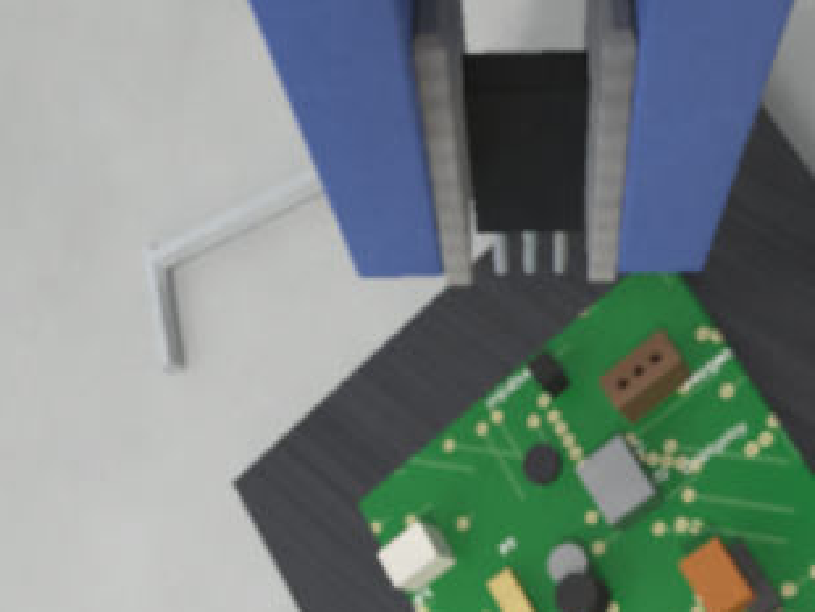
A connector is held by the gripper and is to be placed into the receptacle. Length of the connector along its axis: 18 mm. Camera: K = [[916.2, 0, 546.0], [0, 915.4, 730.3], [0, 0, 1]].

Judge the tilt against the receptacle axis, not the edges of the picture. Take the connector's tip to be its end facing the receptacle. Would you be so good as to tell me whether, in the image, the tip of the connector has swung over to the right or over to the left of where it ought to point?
It has swung 22° over to the left.
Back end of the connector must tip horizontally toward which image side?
Left
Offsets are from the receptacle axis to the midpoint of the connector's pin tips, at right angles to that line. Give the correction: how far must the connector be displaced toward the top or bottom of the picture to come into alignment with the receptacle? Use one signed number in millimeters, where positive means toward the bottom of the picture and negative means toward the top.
-5 mm
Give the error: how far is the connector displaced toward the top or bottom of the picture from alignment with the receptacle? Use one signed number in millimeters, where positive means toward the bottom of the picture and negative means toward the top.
+5 mm
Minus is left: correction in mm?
-3 mm
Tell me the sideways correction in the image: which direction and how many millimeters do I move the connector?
Left, 3 mm
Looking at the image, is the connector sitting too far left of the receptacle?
No
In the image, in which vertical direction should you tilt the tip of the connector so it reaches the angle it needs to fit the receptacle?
Up
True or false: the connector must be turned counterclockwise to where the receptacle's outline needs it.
True
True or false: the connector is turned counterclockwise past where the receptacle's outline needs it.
False
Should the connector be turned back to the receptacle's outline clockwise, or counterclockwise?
counterclockwise
